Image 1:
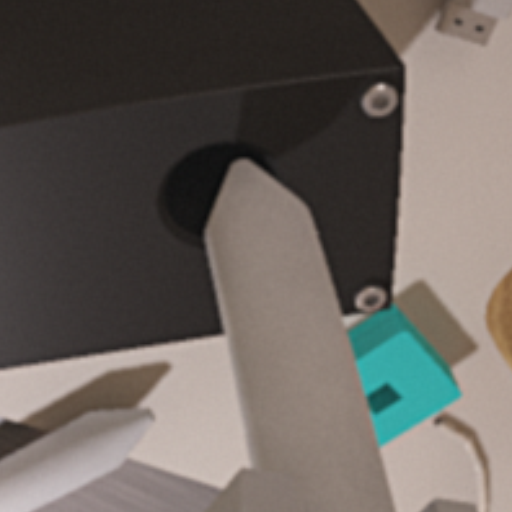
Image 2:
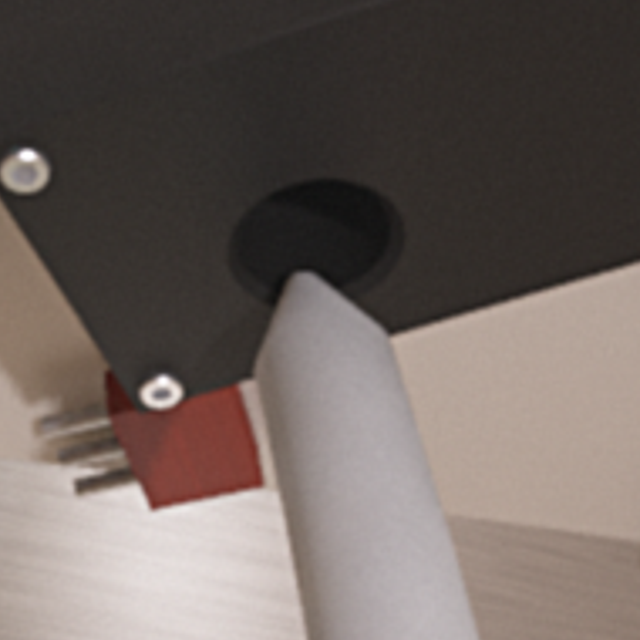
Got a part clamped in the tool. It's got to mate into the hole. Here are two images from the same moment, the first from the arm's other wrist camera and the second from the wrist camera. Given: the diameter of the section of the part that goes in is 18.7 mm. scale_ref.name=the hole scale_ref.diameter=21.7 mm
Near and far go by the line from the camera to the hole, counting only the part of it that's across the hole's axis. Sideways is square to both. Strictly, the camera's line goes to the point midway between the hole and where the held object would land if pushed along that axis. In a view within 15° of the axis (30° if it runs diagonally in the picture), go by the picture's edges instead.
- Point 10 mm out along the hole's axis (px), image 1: [233, 228]
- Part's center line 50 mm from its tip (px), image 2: [373, 561]
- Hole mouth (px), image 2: [316, 247]
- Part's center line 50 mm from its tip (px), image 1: [296, 380]
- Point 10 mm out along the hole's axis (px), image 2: [329, 299]
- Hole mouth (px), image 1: [222, 196]
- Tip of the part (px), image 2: [302, 285]
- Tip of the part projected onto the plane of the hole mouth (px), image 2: [302, 283]
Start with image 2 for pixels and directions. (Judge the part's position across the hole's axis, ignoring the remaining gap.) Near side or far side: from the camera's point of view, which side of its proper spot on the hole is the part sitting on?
Far side
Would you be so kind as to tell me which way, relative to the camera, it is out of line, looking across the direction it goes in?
Away from the camera
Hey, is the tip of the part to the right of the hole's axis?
No
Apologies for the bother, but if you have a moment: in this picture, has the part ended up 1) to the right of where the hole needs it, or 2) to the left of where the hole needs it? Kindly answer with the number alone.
2
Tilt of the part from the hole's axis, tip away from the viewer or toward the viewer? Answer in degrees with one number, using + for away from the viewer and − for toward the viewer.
5
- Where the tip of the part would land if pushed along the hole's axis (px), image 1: [241, 168]
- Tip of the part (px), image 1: [242, 169]
